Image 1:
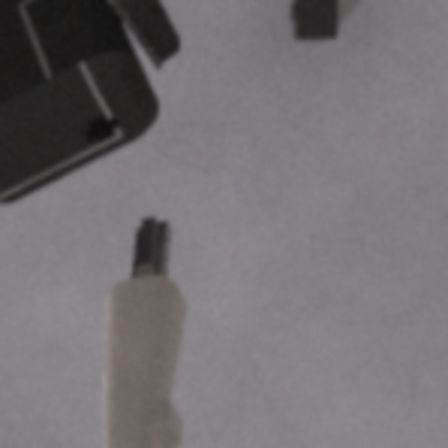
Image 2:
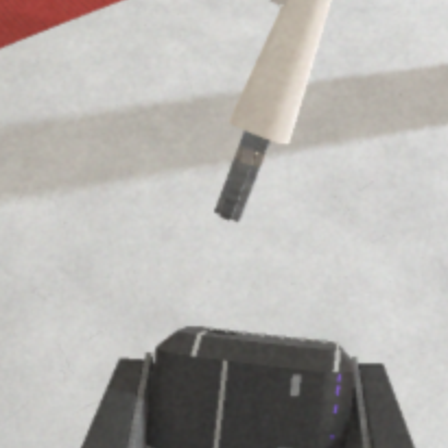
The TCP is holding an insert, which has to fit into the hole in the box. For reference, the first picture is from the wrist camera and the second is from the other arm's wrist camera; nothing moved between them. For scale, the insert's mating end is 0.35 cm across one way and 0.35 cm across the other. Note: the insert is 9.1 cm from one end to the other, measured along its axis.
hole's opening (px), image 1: [101, 129]
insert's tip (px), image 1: [154, 228]
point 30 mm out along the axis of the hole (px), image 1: [185, 332]
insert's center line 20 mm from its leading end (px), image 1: [141, 359]
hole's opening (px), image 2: [220, 332]
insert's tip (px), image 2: [227, 216]
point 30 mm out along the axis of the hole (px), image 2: [246, 104]
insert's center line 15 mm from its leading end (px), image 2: [267, 109]
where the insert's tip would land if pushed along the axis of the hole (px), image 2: [214, 330]
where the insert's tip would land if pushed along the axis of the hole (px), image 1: [113, 132]
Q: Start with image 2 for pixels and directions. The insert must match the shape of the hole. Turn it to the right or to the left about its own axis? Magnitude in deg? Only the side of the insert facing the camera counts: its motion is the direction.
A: Unclear from this view: probably between 23 deg left and 9 deg right. A closer look or another angle would help.
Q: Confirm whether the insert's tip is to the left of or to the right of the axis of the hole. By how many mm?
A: 1 mm left
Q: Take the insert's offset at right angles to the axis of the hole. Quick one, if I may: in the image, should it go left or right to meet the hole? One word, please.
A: right
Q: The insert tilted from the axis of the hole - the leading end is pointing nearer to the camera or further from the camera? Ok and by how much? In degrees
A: 19 deg further
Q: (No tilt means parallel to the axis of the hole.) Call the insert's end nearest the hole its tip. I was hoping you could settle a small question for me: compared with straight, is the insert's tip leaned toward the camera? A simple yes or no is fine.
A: No
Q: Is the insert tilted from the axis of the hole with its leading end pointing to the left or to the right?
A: left
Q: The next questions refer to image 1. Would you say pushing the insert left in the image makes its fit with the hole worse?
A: No
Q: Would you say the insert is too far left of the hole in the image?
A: No
